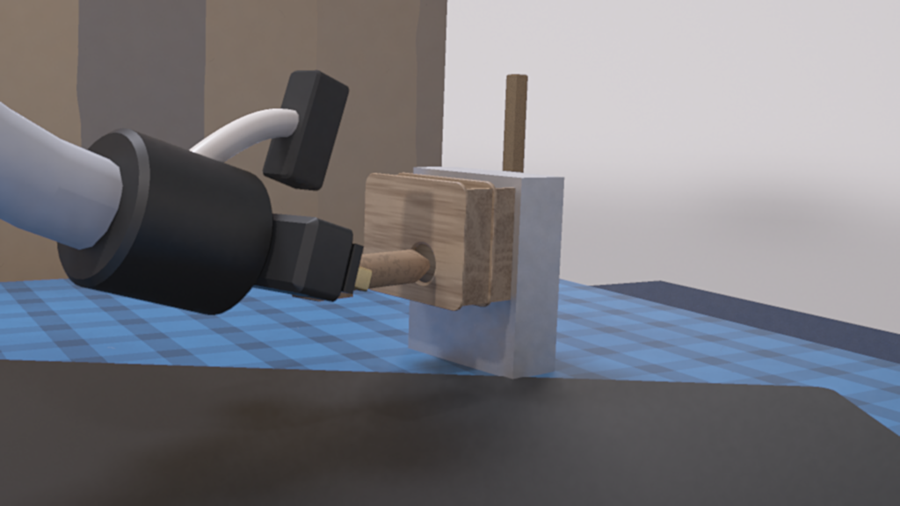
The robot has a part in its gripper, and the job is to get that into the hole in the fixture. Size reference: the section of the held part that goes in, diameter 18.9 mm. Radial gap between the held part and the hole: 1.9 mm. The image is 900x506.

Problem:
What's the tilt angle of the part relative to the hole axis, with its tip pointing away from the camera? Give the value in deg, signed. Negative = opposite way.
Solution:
4
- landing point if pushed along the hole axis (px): (427, 264)
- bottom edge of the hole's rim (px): (423, 283)
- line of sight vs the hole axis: 50°
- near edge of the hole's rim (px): (434, 262)

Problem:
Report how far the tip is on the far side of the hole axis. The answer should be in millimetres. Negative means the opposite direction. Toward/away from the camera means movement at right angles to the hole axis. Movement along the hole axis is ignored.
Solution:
-5

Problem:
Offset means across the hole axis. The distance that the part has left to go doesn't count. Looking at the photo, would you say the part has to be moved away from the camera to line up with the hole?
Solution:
Yes
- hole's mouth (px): (421, 263)
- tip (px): (425, 264)
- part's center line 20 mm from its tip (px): (400, 267)
